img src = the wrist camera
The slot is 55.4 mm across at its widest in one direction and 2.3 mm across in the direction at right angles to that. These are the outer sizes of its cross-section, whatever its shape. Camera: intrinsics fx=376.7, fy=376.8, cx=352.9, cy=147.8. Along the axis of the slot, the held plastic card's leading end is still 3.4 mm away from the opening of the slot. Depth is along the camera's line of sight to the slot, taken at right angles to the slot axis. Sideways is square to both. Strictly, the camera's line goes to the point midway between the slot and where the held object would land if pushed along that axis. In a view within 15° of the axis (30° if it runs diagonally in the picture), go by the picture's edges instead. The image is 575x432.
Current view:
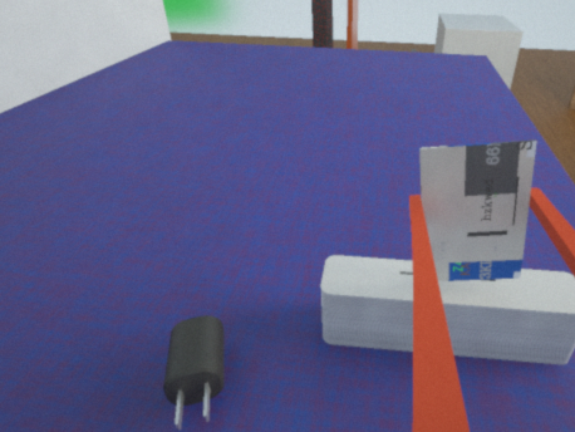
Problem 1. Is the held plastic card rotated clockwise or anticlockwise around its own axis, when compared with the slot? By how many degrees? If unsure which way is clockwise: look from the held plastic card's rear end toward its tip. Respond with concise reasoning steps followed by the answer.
Across its tip, its midline runs from [425, 281] to [517, 278]
Matched to the slot, that would run from [425, 280] to [518, 279]
So it's rolled about 2° anticlockwise
Final answer: 2° anticlockwise

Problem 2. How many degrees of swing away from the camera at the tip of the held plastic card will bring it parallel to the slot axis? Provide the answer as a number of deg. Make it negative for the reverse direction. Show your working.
Tip at [471, 279]
50 mm back along its center line: [474, 207]
If it were straight, that would be at [487, 210]
The difference has a component of 0.8 px further from the camera
At about 1.15 px/mm, that's 0.8 / 1.15 = 0.7 mm
Its rear end leans asin(0.7 / 50) = 1° that way, so its tip points nearer to the camera
Final answer: 1

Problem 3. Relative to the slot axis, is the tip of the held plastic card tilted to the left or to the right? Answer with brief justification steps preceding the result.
Tip at [471, 279]
50 mm back along its center line: [474, 207]
If it were straight, that would be at [487, 210]
The difference has a component of 13.8 px to the left
At about 2.09 px/mm, that's 13.8 / 2.09 = 6.6 mm
Its rear end leans asin(6.6 / 50) = 8° that way, so its tip points to the right
Final answer: Right
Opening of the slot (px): [447, 276]
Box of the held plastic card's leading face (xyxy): [425, 277, 517, 282]
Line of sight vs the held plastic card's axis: 45°
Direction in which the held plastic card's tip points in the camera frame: [0.10, 0.90, 0.43]
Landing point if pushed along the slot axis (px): [470, 284]
